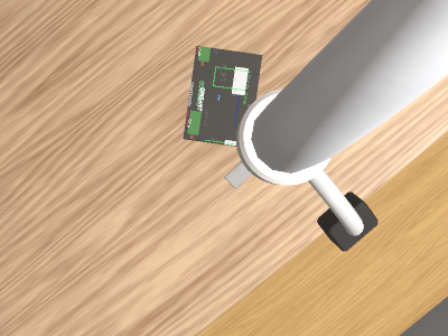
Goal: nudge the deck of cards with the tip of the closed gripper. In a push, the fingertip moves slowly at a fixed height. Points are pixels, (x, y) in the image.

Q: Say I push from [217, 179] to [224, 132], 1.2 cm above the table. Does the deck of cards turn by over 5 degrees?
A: No
